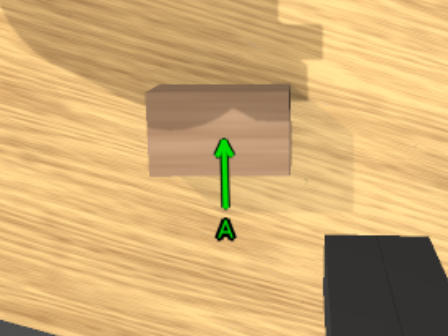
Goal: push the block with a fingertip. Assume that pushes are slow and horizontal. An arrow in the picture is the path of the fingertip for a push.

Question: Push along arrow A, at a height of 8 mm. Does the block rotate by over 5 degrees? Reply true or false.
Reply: false
